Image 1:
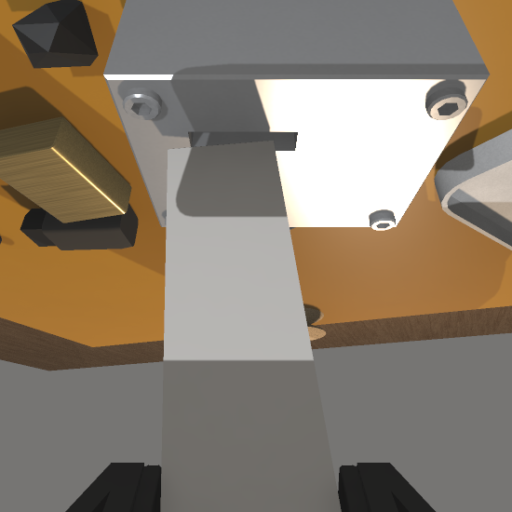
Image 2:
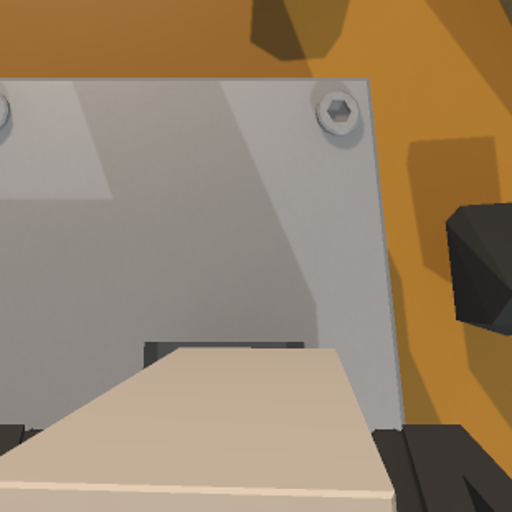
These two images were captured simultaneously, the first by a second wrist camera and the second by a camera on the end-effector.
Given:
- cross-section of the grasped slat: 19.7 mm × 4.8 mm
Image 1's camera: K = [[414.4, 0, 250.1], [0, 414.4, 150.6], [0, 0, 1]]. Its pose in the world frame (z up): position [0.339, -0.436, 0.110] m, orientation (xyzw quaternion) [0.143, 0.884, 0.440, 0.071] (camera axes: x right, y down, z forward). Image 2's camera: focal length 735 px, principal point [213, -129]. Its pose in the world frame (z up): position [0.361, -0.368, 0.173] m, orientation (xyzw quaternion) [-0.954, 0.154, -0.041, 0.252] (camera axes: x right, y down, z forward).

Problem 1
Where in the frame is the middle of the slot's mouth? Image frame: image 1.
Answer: [243, 141]
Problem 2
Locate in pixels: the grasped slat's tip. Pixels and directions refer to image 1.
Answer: [221, 151]
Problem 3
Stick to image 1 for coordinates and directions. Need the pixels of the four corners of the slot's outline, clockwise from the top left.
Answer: [187, 131], [298, 131], [295, 150], [191, 150]
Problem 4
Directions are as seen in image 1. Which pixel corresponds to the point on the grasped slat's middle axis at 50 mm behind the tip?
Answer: [249, 487]
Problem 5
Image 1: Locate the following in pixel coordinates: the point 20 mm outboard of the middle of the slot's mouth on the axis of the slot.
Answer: [241, 236]
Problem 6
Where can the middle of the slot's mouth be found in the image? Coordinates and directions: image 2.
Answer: [224, 369]
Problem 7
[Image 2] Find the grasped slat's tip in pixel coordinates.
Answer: [257, 370]
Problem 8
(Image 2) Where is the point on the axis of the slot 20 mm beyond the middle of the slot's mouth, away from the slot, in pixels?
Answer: [226, 388]
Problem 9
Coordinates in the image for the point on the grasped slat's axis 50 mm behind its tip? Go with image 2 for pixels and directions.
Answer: [215, 460]
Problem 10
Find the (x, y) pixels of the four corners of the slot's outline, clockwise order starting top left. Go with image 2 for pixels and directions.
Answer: [144, 342], [304, 342], [307, 398], [142, 398]
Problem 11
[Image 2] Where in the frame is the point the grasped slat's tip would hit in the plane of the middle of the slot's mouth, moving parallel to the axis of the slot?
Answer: [256, 369]
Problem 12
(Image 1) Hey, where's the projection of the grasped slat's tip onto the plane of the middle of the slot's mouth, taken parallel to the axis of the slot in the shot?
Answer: [222, 141]
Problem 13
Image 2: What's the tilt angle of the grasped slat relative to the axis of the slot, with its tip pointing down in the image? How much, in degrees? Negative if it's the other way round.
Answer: -1
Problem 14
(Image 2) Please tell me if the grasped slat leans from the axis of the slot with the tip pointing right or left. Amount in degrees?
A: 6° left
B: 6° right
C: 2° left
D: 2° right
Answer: B
